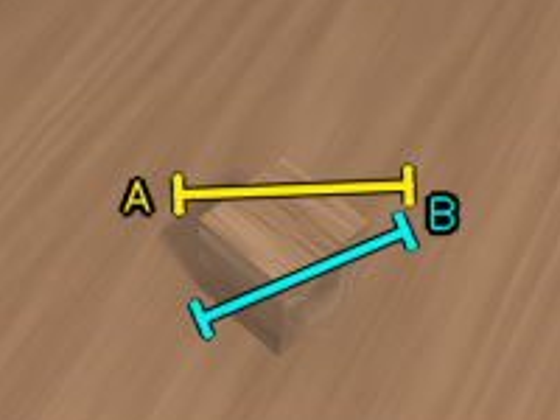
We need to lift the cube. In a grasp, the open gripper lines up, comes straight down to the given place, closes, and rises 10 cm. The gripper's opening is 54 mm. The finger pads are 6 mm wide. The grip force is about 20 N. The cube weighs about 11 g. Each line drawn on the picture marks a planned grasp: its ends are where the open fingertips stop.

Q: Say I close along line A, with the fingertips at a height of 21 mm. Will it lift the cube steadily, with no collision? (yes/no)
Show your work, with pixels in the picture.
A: Open fingertips: (178, 194) and (408, 185)
Way in: clear.
The fingers overlap it by 6 mm from their tips.
They meet a corner or a slope.
That's too steep for friction to hold.
Answer: no
